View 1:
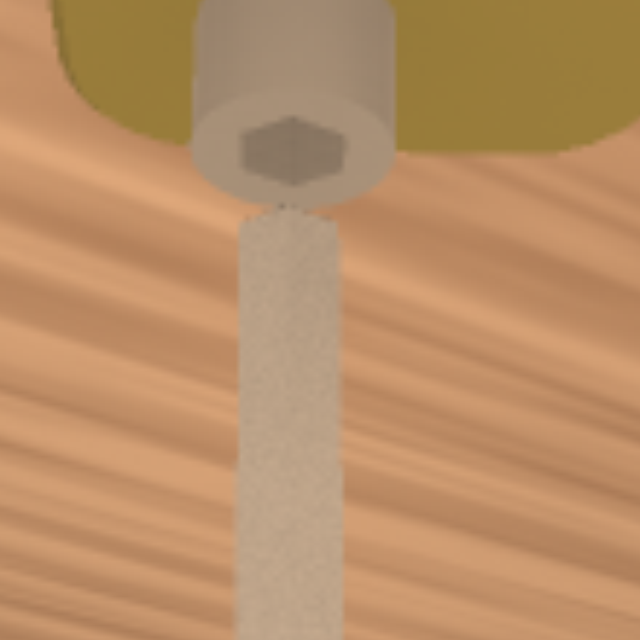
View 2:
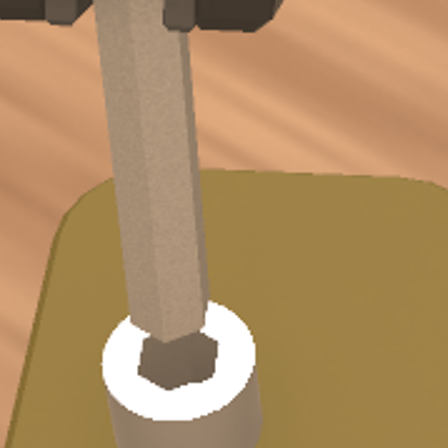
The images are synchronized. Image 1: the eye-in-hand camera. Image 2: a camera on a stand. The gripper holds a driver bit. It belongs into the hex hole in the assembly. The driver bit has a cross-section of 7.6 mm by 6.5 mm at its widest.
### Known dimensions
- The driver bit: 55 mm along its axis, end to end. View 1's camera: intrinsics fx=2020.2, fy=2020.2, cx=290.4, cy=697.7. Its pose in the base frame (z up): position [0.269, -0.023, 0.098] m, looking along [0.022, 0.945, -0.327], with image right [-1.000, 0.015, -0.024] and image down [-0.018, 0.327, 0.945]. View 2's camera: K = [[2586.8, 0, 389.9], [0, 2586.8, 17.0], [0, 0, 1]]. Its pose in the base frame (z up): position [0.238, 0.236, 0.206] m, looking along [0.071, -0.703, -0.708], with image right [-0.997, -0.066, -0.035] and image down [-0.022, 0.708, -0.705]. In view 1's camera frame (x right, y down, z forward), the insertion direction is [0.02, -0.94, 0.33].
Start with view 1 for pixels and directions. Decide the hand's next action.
It's lined up and straight, so slide it straight in.
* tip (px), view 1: (288, 233)
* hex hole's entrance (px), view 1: (292, 152)
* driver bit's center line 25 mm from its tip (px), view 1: (289, 576)
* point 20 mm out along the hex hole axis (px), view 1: (285, 418)
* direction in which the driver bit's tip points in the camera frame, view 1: [0.00, -0.94, 0.35]
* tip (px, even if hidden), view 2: (170, 313)
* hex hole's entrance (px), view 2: (178, 358)
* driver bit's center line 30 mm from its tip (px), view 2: (147, 74)
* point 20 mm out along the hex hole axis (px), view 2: (156, 214)
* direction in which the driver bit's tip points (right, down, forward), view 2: [0.01, 0.72, 0.69]
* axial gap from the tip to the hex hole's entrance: 6.4 mm
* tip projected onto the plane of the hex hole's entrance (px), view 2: (177, 357)
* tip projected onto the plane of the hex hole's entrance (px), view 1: (291, 151)
